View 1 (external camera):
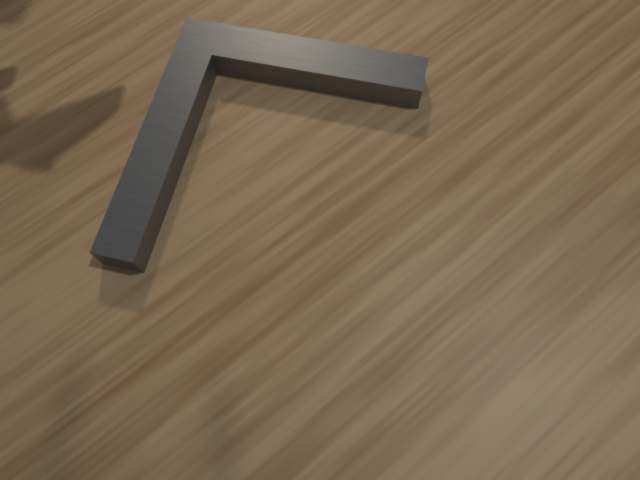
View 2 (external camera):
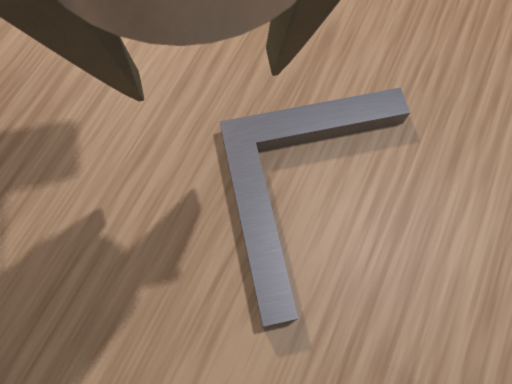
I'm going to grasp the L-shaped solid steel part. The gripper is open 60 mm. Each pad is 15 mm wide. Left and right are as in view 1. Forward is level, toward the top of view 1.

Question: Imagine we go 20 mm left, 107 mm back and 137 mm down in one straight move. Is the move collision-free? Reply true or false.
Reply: false
